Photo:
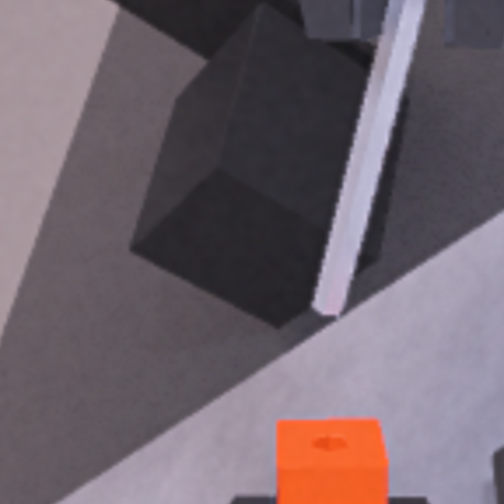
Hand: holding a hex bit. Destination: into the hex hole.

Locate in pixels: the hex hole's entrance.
[330, 442]
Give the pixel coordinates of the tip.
[327, 308]
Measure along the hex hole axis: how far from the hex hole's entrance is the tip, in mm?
15.8 mm
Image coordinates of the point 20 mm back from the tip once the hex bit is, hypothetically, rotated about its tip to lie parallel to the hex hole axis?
[328, 137]
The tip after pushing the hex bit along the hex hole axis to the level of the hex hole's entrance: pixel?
[327, 429]
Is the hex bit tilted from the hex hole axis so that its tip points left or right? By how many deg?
12 degrees left
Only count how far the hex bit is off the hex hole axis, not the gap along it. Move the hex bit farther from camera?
No
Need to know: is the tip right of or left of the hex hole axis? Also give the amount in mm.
0.4 mm left
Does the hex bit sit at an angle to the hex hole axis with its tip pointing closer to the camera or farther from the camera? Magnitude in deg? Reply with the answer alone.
18 degrees farther
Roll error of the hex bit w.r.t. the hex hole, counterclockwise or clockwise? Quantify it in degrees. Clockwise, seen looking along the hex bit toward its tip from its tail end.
Unclear from this view: somewhere between 46 degrees clockwise and 5 degrees counterclockwise. I'd look again from closer, or from another side.
